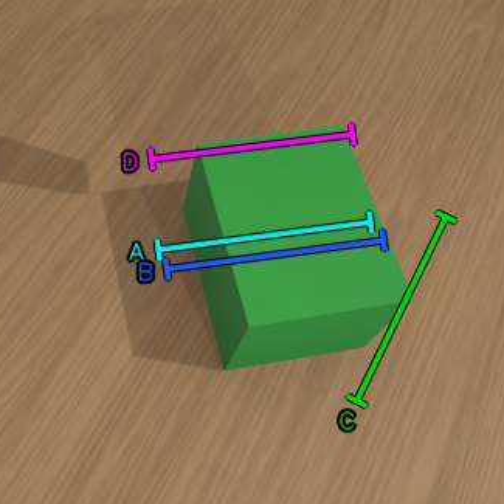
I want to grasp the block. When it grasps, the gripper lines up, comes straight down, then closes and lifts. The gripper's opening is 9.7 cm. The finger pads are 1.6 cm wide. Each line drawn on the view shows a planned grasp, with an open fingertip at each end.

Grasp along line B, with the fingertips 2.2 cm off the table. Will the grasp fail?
No
